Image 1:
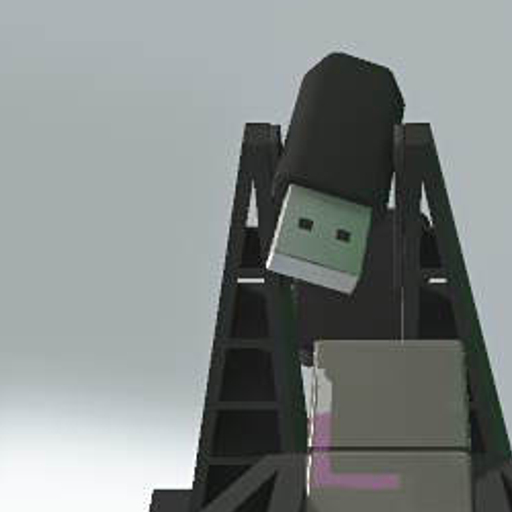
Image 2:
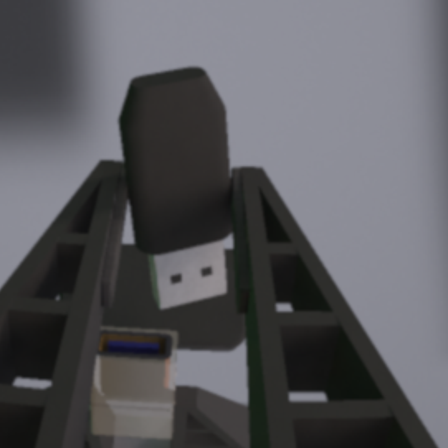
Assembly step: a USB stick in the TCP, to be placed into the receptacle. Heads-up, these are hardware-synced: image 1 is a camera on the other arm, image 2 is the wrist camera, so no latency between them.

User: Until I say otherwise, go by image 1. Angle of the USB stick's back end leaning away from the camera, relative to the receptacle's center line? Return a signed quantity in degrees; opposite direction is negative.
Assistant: -4
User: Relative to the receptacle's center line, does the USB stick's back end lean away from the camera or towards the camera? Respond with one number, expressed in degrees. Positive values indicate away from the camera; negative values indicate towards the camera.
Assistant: -4
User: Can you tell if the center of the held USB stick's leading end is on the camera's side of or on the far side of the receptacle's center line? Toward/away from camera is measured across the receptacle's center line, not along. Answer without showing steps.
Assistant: far side
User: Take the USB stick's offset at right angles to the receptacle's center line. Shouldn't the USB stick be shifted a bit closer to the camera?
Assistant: Yes
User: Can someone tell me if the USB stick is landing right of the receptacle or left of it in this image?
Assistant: It's landing left of it.
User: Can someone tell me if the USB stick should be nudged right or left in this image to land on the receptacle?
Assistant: It should be nudged right.
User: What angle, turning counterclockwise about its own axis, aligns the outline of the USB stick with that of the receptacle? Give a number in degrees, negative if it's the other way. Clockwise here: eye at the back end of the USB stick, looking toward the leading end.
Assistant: -18
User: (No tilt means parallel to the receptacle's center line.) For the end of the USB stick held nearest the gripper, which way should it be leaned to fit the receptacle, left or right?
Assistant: left
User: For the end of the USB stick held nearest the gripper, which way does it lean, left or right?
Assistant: right
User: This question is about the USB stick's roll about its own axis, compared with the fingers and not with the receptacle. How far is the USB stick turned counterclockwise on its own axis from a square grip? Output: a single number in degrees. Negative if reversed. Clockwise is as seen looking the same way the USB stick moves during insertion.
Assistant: 18
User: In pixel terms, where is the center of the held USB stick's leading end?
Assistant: (312, 273)
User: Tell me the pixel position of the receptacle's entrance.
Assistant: (389, 364)
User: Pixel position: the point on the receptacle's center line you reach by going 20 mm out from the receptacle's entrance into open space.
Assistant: (389, 235)
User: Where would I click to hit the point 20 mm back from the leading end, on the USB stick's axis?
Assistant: (337, 163)
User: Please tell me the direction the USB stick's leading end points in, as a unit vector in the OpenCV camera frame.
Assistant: [-0.13, 0.69, -0.71]
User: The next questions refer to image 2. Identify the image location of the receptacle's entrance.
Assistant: (133, 344)
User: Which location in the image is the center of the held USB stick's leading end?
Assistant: (190, 294)
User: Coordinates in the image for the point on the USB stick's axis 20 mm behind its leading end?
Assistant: (180, 195)
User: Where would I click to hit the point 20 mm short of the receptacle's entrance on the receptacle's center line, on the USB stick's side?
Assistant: (134, 264)
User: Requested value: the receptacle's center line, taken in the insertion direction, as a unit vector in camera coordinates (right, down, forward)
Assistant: [-0.04, 0.92, 0.38]
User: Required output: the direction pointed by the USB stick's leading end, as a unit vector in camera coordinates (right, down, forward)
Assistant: [0.09, 0.94, 0.32]
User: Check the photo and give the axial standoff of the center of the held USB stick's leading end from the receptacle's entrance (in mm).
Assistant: 17.5
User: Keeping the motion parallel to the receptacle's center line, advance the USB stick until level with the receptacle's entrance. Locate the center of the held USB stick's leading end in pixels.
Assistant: (185, 364)
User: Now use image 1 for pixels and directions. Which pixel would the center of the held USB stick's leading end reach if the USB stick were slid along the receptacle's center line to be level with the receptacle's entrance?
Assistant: (303, 388)
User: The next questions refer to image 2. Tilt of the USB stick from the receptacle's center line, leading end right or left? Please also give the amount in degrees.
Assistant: 7° right
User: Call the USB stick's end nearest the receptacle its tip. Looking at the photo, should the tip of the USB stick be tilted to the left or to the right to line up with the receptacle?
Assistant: To the left.
